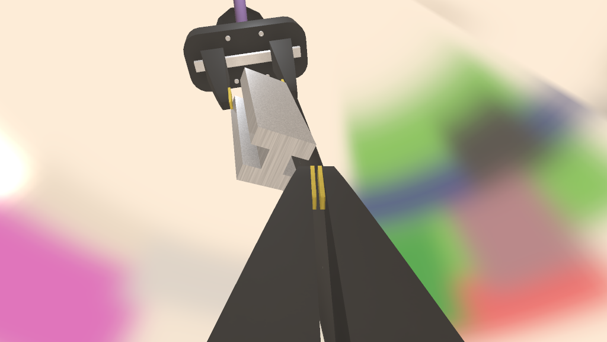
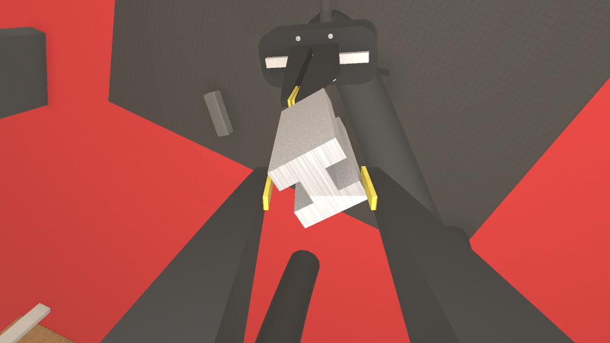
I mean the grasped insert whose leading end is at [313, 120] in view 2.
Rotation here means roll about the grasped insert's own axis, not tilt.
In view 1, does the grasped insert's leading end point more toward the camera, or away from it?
toward

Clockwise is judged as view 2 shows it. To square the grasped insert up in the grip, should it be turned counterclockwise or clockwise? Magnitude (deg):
29 deg clockwise
